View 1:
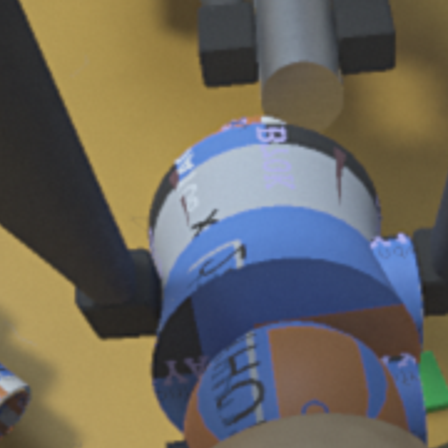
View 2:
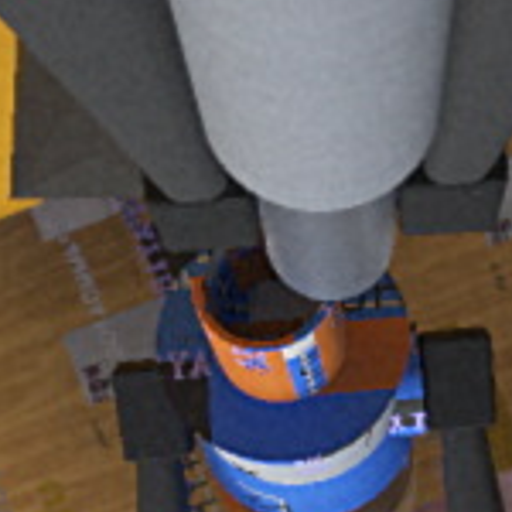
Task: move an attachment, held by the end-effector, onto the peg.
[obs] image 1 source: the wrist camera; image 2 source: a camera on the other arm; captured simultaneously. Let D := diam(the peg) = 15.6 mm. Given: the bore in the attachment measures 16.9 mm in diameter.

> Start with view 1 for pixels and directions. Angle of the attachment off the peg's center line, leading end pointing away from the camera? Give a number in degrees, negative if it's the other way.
8

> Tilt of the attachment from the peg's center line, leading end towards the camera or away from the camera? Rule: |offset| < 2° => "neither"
away

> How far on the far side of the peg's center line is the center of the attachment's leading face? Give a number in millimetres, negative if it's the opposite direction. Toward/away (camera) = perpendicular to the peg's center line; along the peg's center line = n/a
0.5
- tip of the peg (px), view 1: [302, 99]
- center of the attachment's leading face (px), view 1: [255, 167]
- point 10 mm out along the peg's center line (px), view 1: [306, 133]
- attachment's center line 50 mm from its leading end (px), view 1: [284, 348]
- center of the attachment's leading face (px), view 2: [263, 283]
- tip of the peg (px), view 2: [330, 238]
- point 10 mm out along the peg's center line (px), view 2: [332, 263]
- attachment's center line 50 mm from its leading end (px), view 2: [303, 404]
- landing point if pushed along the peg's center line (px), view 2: [253, 241]
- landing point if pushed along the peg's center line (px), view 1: [252, 105]
